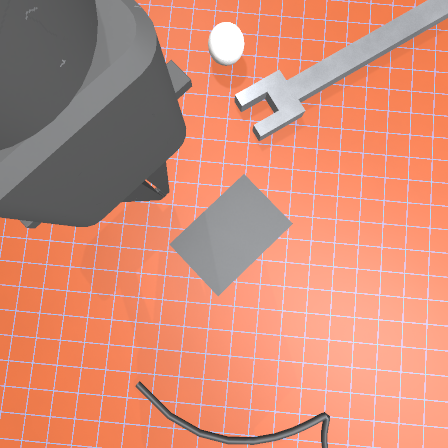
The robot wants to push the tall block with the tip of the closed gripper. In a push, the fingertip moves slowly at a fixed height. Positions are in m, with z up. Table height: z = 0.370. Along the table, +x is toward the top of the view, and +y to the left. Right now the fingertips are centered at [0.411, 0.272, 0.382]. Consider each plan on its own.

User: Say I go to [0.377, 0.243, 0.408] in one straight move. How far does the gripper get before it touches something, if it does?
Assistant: About 0.043 m

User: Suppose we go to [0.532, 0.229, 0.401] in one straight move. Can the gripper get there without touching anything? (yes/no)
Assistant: yes

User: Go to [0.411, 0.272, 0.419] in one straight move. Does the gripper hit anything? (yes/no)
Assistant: no
